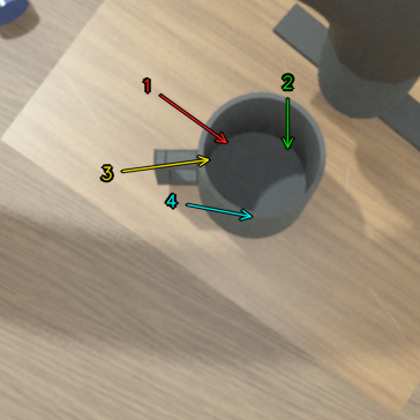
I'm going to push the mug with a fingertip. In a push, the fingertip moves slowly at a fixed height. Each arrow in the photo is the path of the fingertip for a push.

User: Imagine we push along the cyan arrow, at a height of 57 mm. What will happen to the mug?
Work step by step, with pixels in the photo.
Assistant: The push goes from [187, 204] to [250, 216].
In the photo, it goes mostly right.
The center of mass is at [248, 172]. Projected to the push's height, it's at [249, 165].
The push's line passes below the center of mass.
Pushing right, below the center of mass, turns it counterclockwise.
Answer: It slides, and turns counterclockwise by about 30° (seen from above).
